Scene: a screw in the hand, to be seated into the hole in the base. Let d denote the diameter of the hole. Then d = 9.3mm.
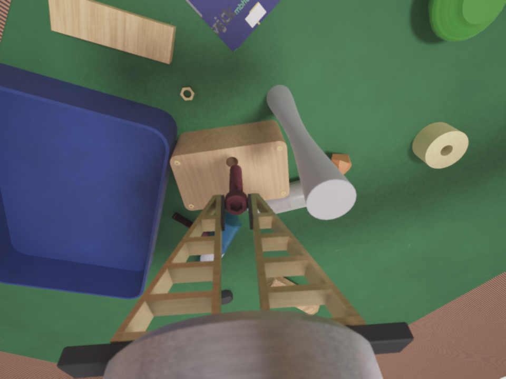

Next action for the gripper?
Tilt the screw's rear end 4° away from the viewer, pivoting on its tip. Shift the screw 2.4 mm to the left and 10.2 mm away from the viewer. Then guide it straight in.
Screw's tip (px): [235, 169]
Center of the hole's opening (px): [232, 162]
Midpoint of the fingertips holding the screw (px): [236, 199]
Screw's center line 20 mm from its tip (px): [236, 185]
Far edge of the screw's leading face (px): [235, 175]
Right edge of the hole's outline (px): [238, 162]
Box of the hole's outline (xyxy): [226, 156, 238, 167]
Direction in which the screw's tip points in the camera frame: [-0.06, -0.51, 0.86]
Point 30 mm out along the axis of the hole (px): [232, 183]
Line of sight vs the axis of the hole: 29°
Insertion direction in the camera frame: [-0.07, -0.56, 0.82]
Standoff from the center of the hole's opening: 28.9 mm
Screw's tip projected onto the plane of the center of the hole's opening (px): [235, 150]
